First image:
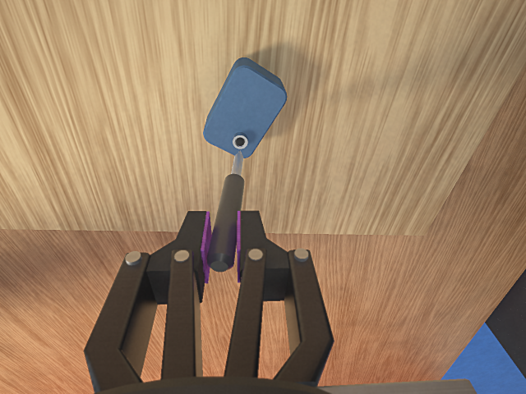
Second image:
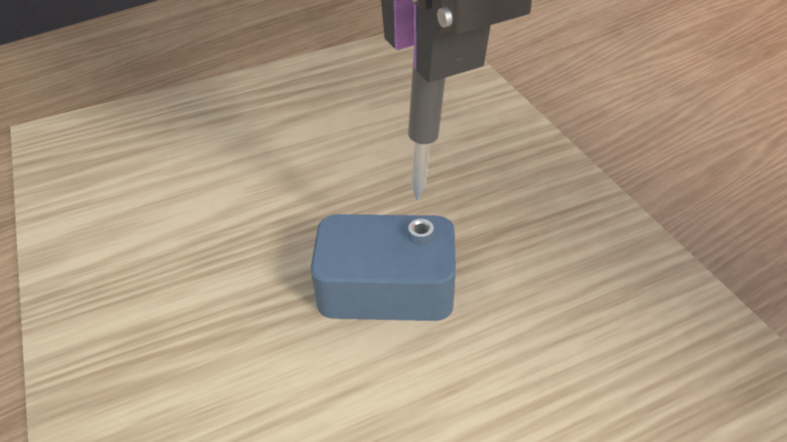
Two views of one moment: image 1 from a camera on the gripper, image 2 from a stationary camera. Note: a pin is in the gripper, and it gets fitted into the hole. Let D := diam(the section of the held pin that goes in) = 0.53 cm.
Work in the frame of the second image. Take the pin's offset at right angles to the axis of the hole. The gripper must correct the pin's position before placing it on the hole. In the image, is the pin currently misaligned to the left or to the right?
To the left
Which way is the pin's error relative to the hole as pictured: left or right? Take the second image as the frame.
Left
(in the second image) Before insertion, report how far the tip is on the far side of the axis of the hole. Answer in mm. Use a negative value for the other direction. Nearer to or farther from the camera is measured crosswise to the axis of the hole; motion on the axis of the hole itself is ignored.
-0.8
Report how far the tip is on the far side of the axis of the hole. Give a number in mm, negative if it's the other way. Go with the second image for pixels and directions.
-0.8
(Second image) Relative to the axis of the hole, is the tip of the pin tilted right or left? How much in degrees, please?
left, 3.7 deg
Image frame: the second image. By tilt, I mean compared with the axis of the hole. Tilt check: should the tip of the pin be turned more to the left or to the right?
right
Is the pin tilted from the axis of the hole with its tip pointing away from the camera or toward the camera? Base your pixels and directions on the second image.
away
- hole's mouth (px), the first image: (240, 142)
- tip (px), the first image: (240, 151)
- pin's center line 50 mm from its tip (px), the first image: (230, 204)
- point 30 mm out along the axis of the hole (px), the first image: (240, 165)
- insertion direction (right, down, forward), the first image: [-0.06, -0.60, 0.80]
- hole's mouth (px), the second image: (420, 227)
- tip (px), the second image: (417, 199)
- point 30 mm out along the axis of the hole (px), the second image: (421, 168)
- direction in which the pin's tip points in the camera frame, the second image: [-0.04, 0.67, 0.74]
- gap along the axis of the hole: 15.6 mm
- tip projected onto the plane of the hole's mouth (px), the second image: (417, 229)
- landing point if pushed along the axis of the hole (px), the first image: (240, 139)
